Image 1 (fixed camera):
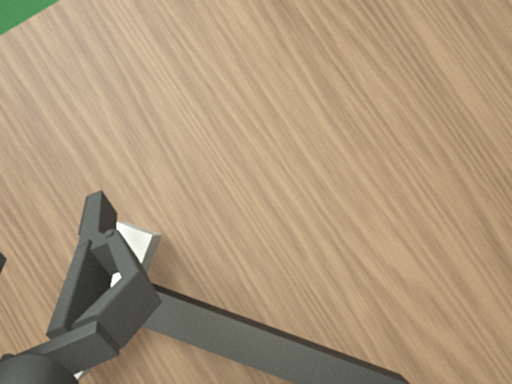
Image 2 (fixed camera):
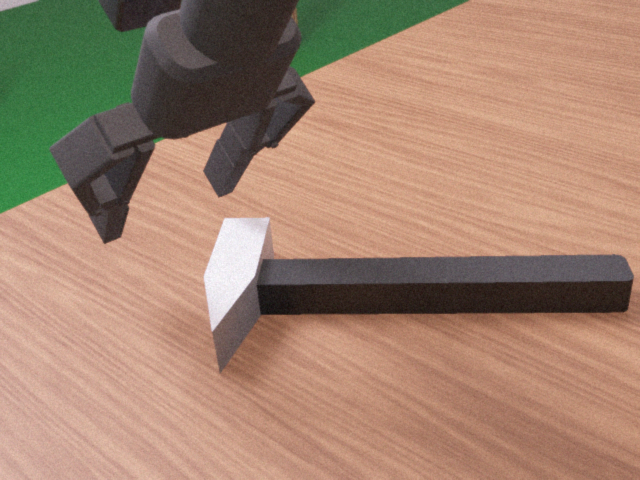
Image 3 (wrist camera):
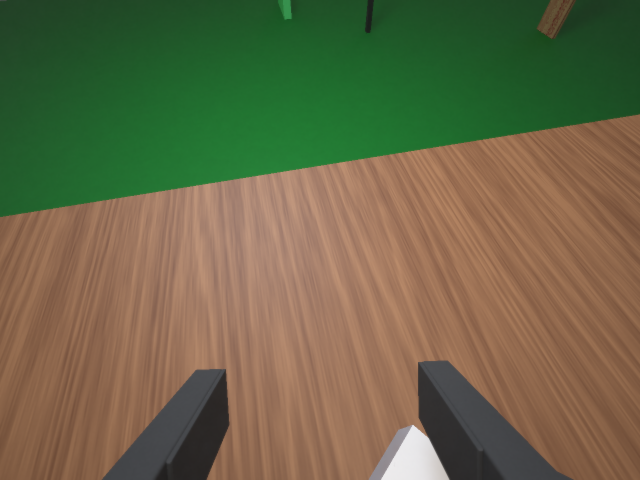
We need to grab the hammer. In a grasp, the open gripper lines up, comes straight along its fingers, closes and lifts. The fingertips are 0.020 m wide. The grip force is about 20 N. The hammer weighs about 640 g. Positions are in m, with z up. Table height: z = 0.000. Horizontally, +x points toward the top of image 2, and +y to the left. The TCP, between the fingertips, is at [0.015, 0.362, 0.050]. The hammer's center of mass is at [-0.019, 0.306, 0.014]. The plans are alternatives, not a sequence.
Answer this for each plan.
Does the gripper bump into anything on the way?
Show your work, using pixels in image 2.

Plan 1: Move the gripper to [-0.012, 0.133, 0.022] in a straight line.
Path of the gripper's tip: [163, 203] to [552, 244]
Height above the table: 0.050 m to 0.022 m
After 0.180 m, a finger hits the hammer at [428, 272].
Answer: Yes.

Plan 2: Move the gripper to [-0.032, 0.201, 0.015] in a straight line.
Path of the gripper's tip: [163, 203] to [441, 279]
Height above the table: 0.050 m to 0.015 m
After 0.075 m, a finger hits the hammer at [226, 278].
Answer: Yes.

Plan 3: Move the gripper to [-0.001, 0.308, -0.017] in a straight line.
Path of the gripper's tip: [163, 203] to [262, 302]
Height above the table: 0.050 m to -0.017 m
After 0.021 m, a finger hits the hammer at [246, 218].
Answer: Yes.
